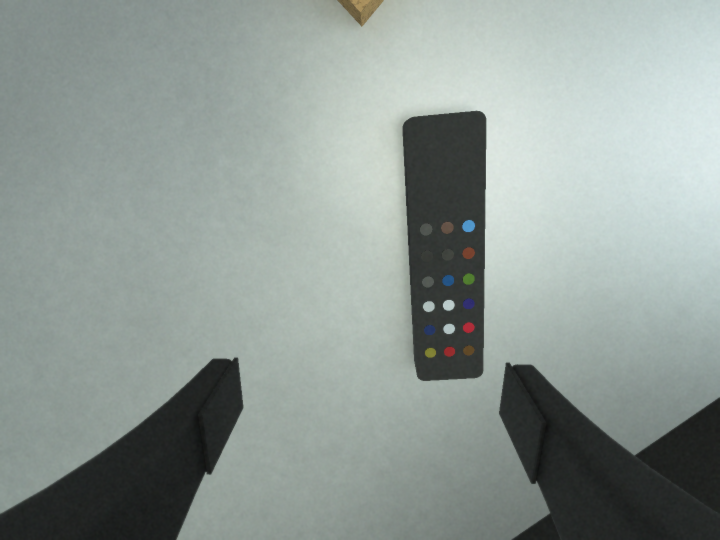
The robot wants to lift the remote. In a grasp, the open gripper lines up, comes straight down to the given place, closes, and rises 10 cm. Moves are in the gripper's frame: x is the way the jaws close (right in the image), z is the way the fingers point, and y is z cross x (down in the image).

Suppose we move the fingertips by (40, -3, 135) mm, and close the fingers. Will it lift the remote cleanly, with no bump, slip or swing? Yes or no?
Yes
